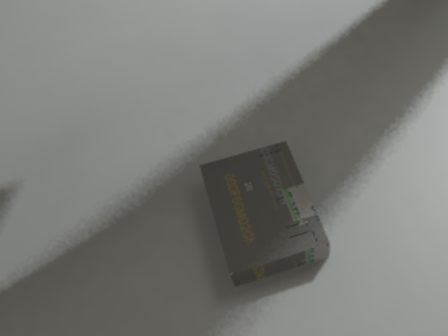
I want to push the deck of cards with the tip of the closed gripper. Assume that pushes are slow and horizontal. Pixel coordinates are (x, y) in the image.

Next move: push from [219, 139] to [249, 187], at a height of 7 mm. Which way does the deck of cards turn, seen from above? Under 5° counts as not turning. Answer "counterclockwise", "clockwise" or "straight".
straight
